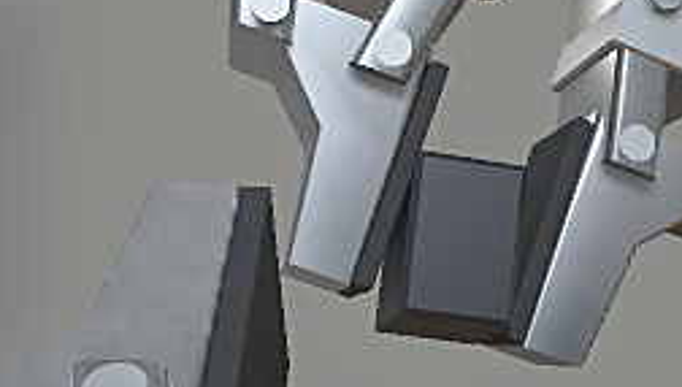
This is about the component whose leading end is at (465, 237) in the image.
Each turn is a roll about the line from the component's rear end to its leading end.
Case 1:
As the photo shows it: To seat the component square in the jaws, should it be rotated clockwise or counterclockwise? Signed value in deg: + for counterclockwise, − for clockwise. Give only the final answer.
-12
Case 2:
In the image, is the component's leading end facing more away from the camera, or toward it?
Toward
